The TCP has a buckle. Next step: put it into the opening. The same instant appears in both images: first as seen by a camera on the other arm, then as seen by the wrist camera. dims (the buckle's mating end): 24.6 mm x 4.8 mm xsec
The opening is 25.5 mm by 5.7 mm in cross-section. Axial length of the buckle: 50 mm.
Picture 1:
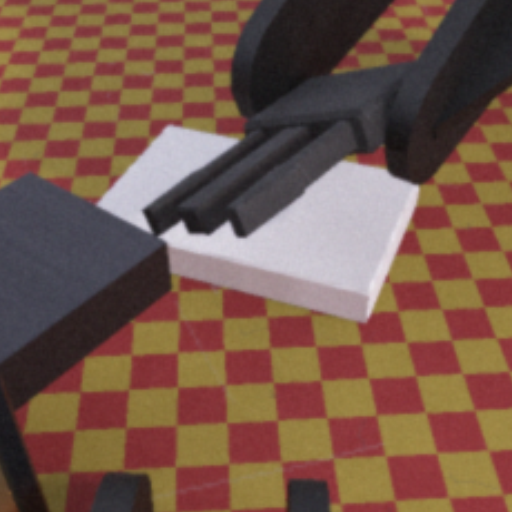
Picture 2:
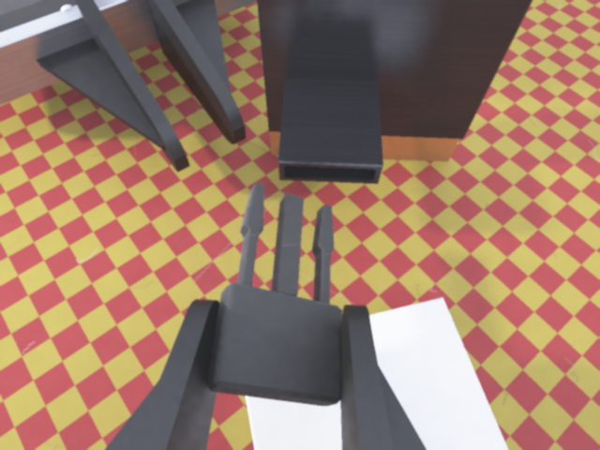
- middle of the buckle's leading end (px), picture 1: (191, 222)
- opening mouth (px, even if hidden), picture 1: (101, 227)
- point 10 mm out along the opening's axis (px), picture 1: (147, 196)
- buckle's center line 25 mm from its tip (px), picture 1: (290, 148)
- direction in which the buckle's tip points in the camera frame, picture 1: [-0.62, 0.58, -0.53]
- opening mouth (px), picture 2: (329, 173)
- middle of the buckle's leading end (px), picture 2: (291, 199)
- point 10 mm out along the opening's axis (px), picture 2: (329, 204)
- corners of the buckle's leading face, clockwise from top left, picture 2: (255, 182), (332, 206), (324, 214), (249, 191)
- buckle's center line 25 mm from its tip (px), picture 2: (284, 285)
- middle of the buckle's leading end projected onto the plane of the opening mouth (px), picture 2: (293, 172)
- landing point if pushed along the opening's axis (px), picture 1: (150, 252)
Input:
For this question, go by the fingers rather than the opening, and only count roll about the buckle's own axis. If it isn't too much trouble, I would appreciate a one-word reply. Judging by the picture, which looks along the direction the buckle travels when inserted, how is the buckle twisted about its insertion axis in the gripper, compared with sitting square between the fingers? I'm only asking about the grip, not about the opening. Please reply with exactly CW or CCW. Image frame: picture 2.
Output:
CW
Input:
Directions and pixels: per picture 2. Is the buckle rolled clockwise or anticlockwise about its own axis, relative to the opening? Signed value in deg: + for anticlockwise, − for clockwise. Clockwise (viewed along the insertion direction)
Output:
-25
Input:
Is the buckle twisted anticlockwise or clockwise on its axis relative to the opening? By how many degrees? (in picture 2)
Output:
25° clockwise
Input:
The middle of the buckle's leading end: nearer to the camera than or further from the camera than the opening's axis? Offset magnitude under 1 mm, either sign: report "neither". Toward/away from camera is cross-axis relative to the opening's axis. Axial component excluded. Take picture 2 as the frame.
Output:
neither
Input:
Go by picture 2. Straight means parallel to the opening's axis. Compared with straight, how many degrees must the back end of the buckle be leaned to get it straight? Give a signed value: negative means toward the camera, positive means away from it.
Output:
+2°
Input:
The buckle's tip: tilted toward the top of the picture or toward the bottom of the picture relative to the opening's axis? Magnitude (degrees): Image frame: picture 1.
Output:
1° down
